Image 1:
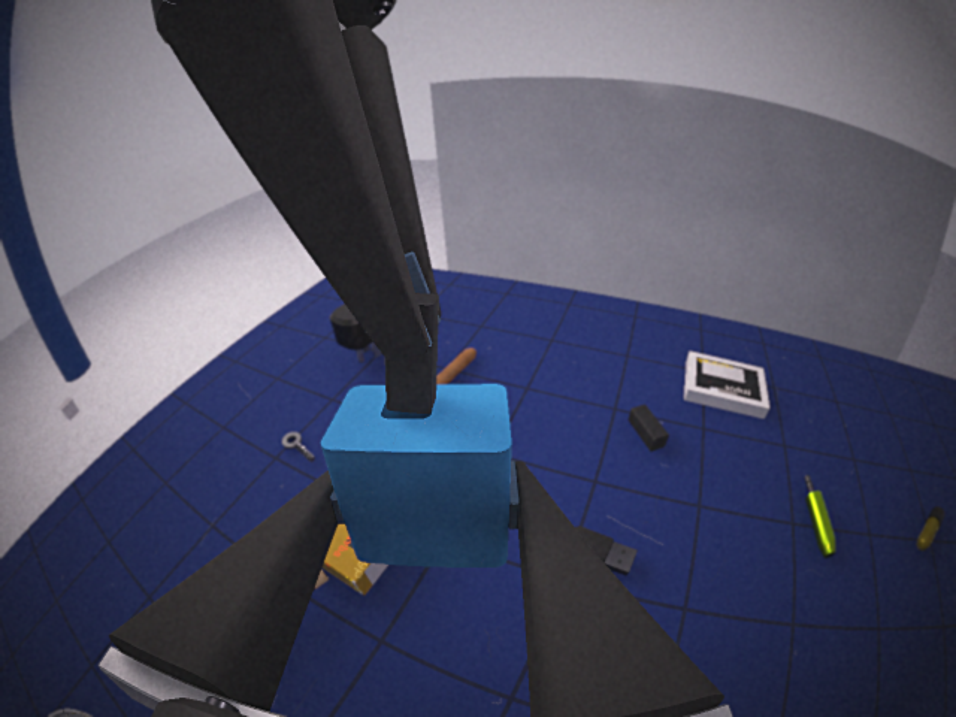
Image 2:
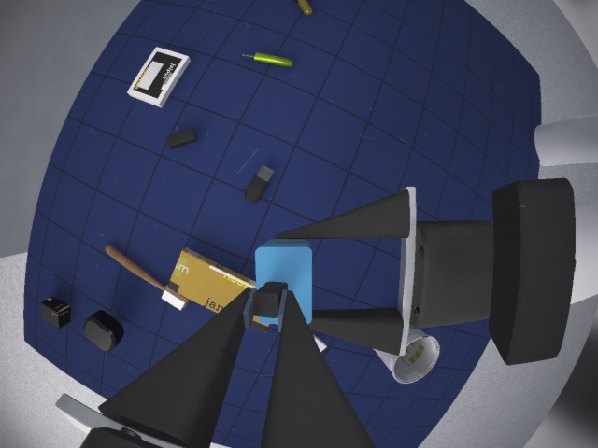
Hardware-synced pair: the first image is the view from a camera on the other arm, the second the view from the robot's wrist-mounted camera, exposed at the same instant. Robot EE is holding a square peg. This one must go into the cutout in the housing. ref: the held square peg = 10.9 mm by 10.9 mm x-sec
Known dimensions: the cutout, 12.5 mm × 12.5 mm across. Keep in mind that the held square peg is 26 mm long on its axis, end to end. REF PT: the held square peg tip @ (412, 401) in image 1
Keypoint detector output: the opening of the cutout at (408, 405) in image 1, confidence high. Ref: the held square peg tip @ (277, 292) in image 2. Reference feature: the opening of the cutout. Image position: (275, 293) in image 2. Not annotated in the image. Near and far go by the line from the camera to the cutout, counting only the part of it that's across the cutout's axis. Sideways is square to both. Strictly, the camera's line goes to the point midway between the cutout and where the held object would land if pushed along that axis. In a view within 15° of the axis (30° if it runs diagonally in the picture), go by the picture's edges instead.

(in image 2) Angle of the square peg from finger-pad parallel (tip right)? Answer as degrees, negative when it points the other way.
+4

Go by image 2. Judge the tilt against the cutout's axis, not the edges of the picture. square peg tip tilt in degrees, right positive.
6

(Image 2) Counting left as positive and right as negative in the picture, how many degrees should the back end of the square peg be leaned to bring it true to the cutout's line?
-6°

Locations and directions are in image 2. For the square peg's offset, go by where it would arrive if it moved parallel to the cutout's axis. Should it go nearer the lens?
No

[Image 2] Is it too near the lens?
Yes

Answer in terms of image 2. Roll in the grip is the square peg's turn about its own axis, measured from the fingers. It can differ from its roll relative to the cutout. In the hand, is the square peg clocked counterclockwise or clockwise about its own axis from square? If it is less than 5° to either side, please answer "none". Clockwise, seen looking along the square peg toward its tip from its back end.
none

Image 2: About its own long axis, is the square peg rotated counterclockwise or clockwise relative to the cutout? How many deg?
clockwise, 2°

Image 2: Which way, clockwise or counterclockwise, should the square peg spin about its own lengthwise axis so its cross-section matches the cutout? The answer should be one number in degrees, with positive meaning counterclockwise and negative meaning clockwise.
+2

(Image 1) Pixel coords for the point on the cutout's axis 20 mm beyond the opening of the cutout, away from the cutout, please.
(399, 329)

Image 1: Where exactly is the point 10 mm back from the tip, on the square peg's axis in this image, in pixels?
(411, 363)

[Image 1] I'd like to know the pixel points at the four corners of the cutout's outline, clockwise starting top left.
(389, 392), (435, 392), (430, 418), (378, 418)

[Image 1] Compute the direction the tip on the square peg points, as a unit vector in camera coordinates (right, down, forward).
[-0.05, 0.94, 0.34]

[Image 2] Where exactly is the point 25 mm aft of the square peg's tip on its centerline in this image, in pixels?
(265, 304)

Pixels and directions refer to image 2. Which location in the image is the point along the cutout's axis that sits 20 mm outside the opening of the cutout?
(270, 306)

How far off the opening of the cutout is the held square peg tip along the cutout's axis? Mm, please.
1.5 mm

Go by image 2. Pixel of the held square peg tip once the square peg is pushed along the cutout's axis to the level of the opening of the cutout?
(277, 291)

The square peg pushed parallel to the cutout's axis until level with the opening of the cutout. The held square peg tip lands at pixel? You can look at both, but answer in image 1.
(412, 406)
